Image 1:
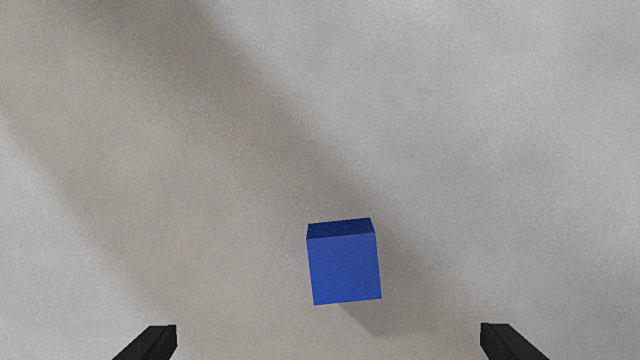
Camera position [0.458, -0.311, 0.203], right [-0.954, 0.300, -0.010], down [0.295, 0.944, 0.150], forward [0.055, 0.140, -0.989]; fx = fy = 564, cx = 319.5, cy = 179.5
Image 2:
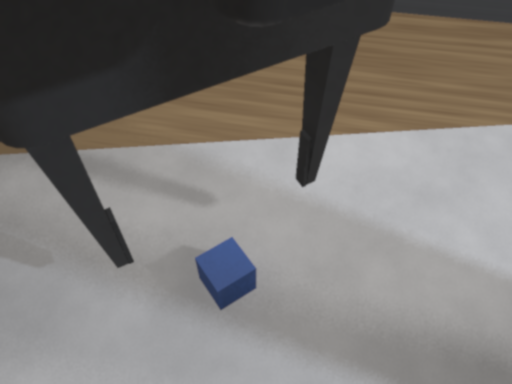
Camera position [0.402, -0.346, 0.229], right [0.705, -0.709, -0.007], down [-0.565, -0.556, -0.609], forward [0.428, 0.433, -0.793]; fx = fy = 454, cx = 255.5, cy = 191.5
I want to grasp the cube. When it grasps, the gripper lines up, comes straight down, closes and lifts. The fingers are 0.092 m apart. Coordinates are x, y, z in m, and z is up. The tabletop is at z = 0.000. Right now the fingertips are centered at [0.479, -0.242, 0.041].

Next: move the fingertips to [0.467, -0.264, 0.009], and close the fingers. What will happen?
It's held firmly, and lifts cleanly.

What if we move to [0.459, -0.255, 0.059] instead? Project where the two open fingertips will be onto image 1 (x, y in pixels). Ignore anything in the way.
[214, 299] and [559, 297]
